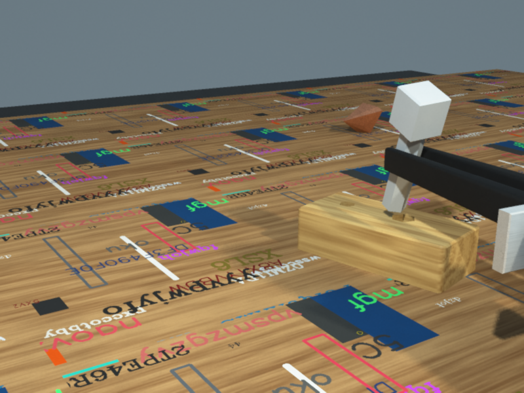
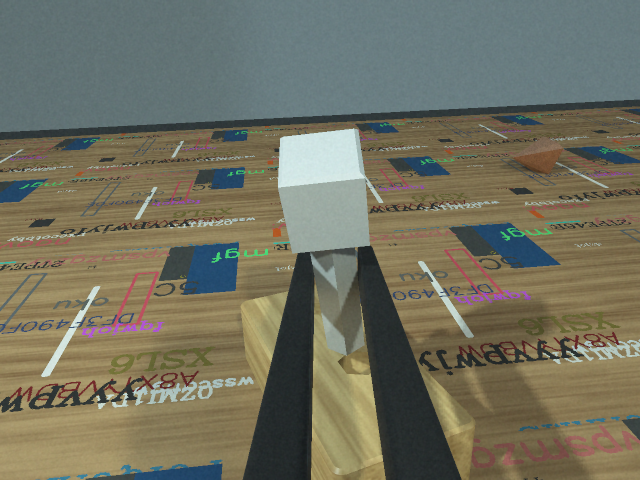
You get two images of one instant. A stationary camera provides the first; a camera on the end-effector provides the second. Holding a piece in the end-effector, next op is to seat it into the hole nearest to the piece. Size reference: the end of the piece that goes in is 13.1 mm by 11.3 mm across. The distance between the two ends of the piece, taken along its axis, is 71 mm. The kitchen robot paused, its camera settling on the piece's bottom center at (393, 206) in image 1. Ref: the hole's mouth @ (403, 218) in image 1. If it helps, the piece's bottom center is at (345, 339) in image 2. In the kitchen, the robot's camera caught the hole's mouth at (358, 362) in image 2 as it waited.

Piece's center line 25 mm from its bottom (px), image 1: (403, 169)
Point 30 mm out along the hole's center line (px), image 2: (358, 276)
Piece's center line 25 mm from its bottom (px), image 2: (338, 288)
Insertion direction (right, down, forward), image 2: [0.03, 0.92, 0.40]
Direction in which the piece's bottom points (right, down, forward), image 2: [0.11, 0.71, 0.70]
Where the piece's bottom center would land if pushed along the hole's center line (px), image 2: (345, 355)
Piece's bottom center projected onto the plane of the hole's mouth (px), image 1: (392, 216)

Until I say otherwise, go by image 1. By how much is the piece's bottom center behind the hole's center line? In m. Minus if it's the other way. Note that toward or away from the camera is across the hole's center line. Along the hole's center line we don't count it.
0.001

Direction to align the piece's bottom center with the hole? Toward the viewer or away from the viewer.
Toward

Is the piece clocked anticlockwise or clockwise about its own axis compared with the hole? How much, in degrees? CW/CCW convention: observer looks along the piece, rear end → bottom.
23 degrees clockwise

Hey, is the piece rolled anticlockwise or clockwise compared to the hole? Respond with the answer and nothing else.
Clockwise

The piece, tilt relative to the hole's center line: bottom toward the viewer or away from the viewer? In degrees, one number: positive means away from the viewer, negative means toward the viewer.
20

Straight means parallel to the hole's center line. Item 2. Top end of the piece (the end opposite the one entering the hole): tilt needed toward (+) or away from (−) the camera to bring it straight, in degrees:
-20°

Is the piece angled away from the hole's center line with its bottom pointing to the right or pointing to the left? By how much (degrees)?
9 degrees left

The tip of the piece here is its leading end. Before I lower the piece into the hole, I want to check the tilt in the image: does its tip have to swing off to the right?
Yes

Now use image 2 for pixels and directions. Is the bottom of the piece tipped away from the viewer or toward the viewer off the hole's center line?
Away

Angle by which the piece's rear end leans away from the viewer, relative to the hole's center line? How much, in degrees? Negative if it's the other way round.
-21

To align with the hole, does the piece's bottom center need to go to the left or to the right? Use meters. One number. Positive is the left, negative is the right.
-0.004

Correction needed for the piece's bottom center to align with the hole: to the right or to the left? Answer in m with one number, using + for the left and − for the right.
-0.004
